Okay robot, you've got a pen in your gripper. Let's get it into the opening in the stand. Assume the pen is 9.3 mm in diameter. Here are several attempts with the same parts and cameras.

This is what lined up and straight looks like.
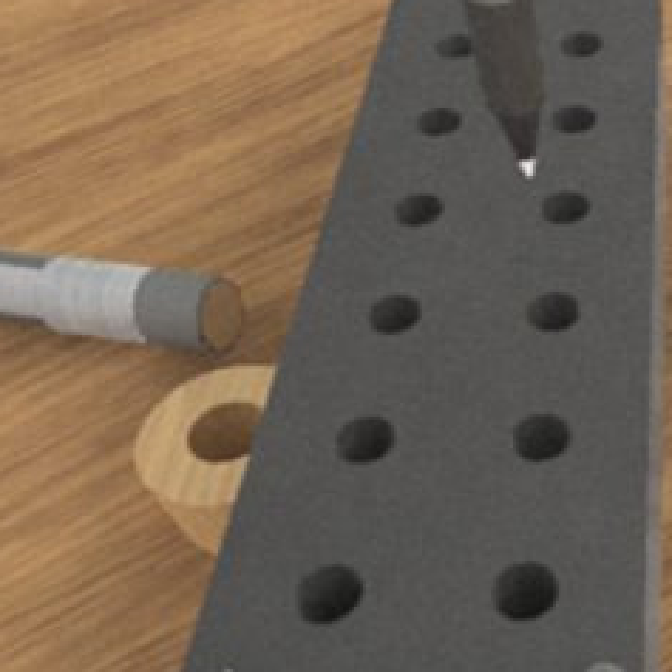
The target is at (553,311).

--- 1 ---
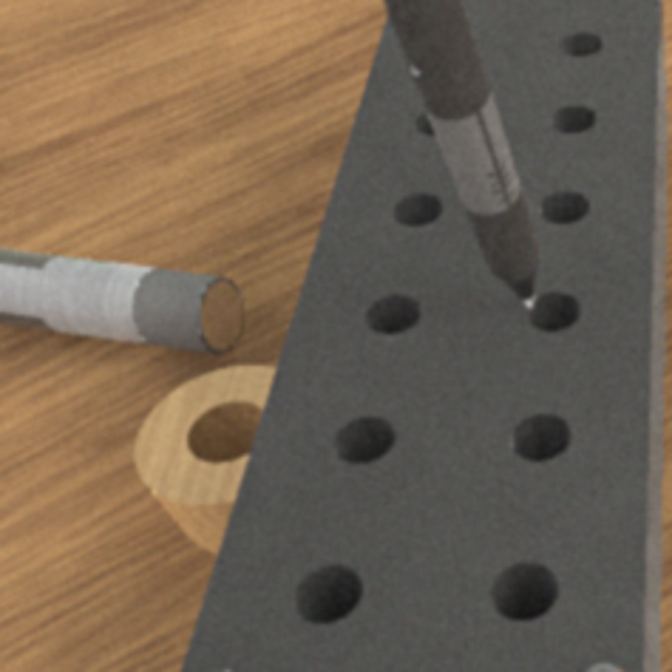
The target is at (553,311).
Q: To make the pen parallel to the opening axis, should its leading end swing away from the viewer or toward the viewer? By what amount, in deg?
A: toward, 9 degrees
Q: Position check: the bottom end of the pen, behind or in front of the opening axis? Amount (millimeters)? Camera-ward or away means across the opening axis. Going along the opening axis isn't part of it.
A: behind, 2 mm
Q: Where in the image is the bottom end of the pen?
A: (530,305)

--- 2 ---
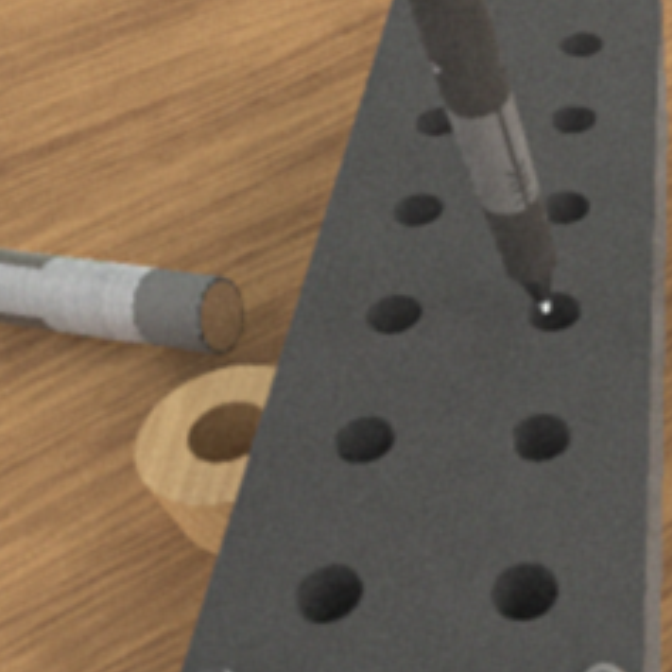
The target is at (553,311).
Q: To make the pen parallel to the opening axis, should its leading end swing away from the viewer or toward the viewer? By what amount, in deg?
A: toward, 8 degrees
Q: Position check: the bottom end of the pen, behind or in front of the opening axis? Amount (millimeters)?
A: behind, 1 mm
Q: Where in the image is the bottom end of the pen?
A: (546,309)

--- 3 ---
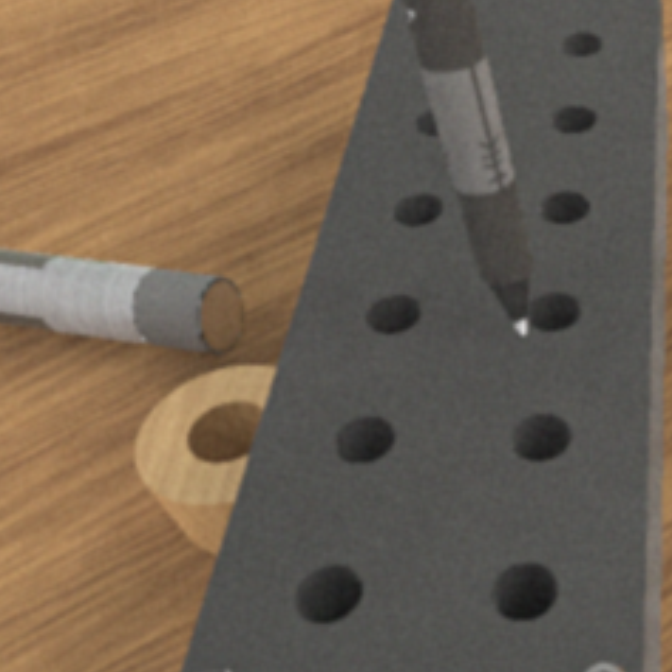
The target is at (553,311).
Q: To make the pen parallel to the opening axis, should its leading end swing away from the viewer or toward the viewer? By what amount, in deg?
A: away, 9 degrees
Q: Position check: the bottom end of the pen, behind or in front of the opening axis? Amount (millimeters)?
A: in front, 5 mm
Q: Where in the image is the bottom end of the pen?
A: (522,333)

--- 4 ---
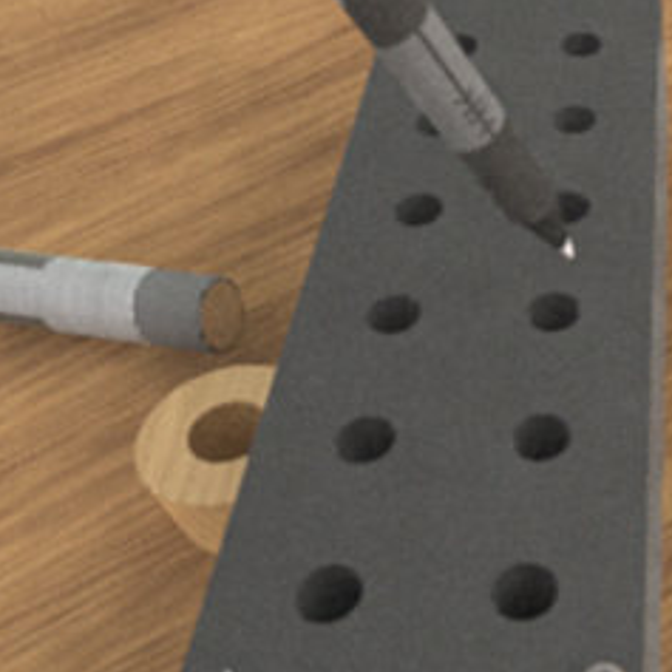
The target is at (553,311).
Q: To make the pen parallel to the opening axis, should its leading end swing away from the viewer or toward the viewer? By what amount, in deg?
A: toward, 3 degrees
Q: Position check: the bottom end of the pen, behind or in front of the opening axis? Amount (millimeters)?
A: 0 mm
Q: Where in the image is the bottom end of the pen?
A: (570,255)

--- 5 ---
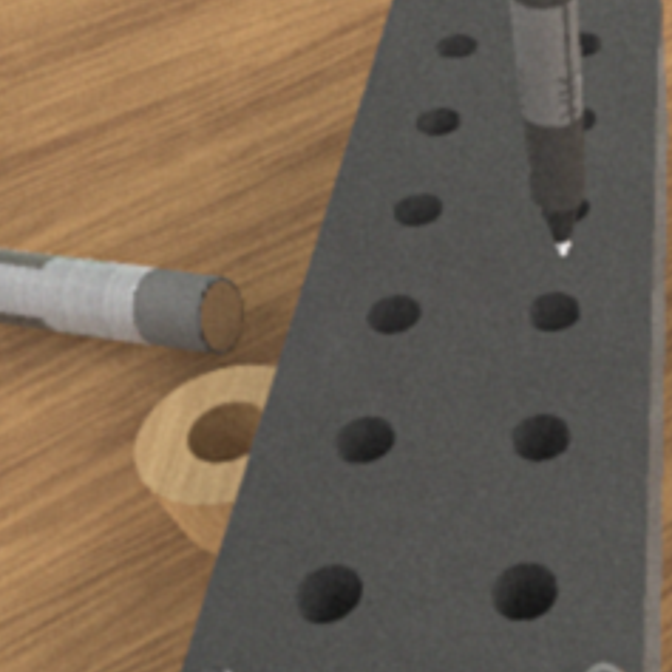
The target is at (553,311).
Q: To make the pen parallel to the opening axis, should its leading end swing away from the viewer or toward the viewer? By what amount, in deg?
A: toward, 2 degrees
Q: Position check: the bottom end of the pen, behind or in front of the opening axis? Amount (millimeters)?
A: behind, 7 mm
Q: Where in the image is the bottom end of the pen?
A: (563,253)

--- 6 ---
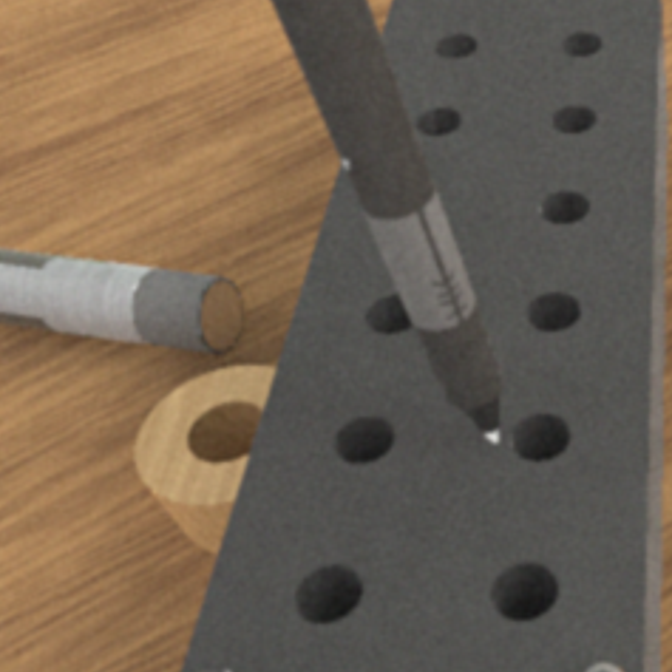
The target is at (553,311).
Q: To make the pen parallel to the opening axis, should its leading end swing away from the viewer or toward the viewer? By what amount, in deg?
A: away, 2 degrees
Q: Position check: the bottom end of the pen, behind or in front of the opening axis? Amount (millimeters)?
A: in front, 27 mm
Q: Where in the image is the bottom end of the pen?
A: (495,440)

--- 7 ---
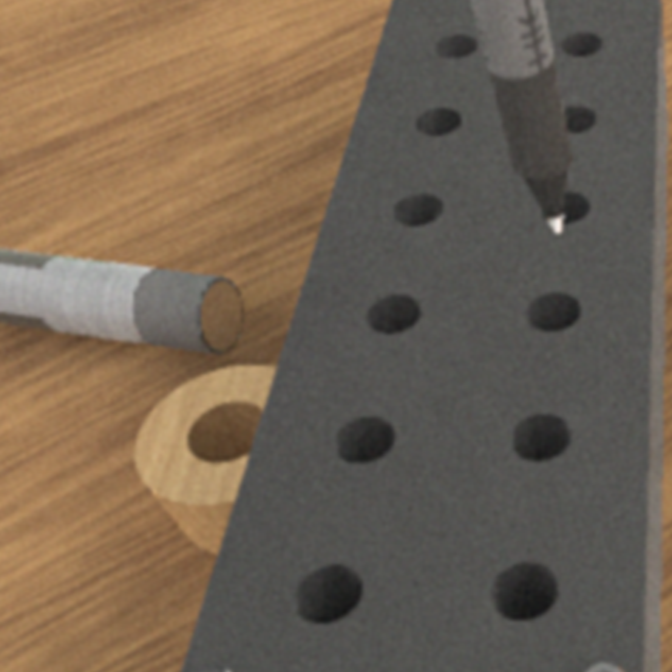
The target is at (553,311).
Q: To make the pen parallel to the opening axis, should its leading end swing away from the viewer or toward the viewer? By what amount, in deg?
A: away, 2 degrees
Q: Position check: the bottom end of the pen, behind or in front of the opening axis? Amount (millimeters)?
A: in front, 2 mm
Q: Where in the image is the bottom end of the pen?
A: (557,230)
